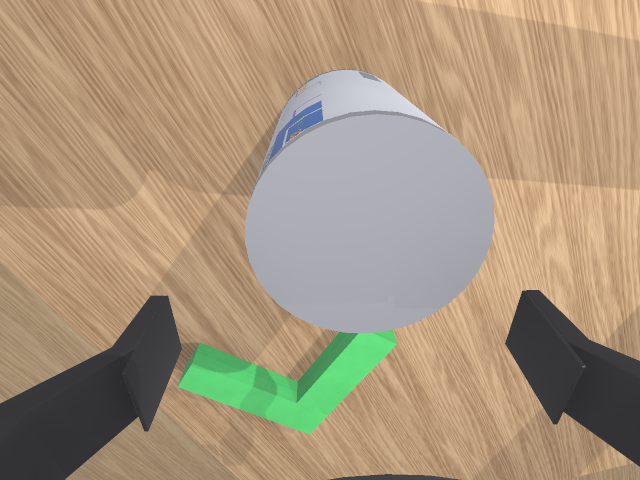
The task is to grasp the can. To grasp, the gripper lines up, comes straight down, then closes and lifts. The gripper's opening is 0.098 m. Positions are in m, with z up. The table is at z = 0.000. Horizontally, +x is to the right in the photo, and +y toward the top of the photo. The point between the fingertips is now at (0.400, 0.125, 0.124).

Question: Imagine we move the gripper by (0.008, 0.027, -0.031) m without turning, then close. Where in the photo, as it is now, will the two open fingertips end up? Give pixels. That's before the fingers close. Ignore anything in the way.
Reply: (214, 194) and (513, 191)

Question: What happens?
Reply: It's held firmly, and lifts cleanly.
